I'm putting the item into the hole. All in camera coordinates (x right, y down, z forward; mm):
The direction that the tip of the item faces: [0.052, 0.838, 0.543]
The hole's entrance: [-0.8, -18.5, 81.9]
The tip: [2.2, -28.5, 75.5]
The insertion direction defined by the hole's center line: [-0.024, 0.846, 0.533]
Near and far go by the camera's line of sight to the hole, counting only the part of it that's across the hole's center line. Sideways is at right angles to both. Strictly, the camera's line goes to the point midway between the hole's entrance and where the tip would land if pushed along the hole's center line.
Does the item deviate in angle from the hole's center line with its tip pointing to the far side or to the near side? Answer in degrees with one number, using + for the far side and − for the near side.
+1
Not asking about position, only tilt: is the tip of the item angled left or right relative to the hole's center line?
right
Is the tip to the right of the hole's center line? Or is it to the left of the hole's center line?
right
